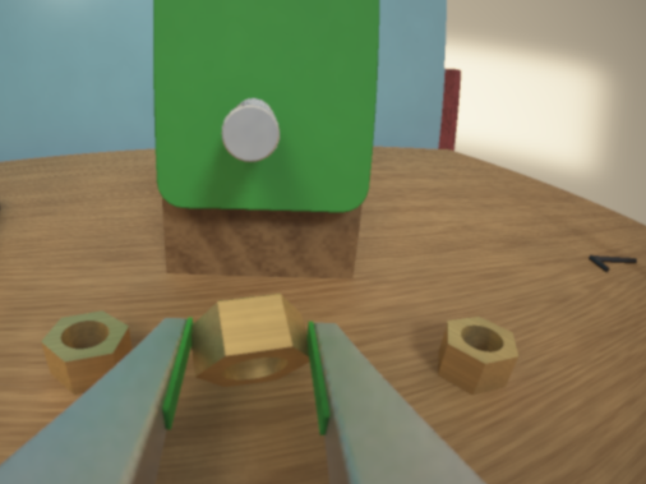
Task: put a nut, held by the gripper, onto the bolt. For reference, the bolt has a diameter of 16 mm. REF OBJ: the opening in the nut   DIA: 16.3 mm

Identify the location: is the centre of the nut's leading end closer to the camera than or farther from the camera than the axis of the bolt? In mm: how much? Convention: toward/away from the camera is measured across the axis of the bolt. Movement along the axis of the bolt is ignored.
Farther, 44.6 mm
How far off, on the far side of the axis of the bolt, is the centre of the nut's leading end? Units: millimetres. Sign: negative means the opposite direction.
44.6
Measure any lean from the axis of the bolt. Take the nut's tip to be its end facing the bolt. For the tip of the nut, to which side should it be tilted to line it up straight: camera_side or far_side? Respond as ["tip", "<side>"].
["tip", "far_side"]
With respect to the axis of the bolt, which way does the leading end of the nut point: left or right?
Left
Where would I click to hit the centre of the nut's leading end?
(246, 320)
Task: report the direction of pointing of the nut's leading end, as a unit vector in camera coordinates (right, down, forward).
[-0.15, -0.80, 0.57]
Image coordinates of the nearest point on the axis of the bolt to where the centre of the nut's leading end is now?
(248, 144)
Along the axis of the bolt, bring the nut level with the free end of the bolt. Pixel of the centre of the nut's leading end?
(248, 284)
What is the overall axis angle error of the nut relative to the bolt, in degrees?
34 degrees
